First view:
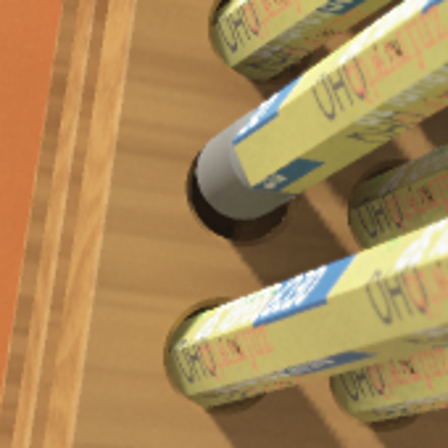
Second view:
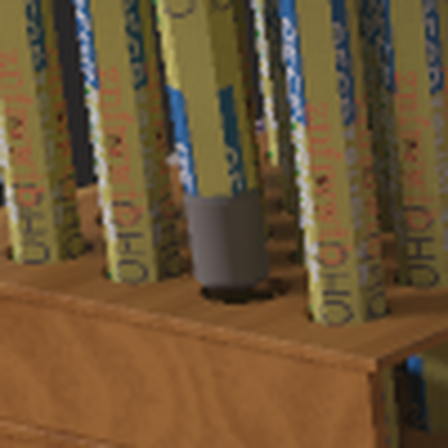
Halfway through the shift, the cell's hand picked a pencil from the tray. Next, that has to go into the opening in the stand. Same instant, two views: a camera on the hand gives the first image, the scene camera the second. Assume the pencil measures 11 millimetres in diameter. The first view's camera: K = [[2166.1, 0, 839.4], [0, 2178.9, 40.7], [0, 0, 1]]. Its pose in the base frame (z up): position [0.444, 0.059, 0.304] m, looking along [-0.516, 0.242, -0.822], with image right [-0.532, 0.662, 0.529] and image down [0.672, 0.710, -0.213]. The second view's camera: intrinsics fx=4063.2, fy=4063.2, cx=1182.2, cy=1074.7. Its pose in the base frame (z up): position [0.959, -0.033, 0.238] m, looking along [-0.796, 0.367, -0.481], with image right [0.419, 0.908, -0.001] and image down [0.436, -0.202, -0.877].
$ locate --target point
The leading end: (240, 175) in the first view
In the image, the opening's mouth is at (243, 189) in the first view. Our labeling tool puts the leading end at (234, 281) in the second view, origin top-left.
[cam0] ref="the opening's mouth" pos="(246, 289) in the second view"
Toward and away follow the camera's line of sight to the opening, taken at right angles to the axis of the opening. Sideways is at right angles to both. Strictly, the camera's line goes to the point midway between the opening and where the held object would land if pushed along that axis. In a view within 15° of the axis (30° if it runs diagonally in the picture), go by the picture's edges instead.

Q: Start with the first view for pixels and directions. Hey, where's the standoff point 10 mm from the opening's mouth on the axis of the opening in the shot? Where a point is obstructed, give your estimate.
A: (269, 176)

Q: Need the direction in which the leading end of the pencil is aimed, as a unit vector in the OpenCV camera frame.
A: [-0.54, 0.25, 0.81]

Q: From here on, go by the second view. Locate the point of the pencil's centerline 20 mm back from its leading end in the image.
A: (214, 149)

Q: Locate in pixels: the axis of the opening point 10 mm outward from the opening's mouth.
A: (238, 224)

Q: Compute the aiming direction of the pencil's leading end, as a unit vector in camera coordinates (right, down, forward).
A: [0.04, 0.89, 0.46]

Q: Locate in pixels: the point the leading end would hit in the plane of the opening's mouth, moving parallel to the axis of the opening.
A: (235, 290)

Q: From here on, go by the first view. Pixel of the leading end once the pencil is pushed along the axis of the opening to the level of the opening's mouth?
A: (236, 177)

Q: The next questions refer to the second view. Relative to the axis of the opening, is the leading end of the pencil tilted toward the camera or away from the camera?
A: Toward

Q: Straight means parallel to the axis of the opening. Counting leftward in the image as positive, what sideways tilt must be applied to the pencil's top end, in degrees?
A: -2°

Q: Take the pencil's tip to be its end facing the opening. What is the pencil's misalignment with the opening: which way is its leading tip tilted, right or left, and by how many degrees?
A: Right, 2 degrees
